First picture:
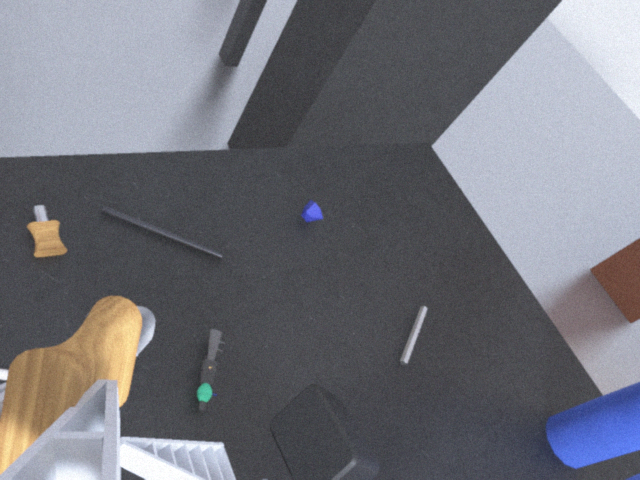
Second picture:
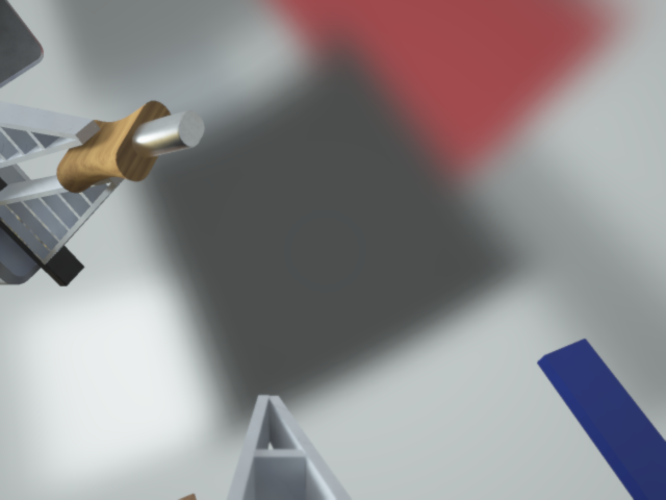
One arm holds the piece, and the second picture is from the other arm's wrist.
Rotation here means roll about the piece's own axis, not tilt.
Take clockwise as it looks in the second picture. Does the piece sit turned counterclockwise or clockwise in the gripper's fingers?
Counterclockwise
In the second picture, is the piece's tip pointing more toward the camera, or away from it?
Toward
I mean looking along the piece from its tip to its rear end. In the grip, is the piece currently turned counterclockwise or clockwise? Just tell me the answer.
Counterclockwise
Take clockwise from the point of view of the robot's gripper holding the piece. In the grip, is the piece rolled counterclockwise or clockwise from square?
Clockwise
